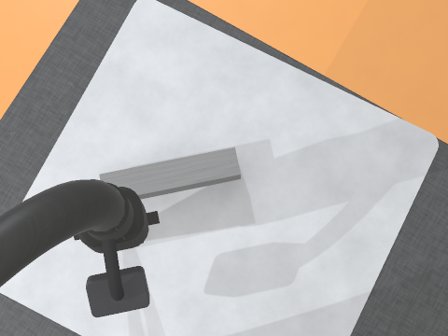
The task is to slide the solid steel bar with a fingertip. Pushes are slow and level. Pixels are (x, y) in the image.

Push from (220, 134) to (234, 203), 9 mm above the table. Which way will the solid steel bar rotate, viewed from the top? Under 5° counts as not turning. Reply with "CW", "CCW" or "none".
CW
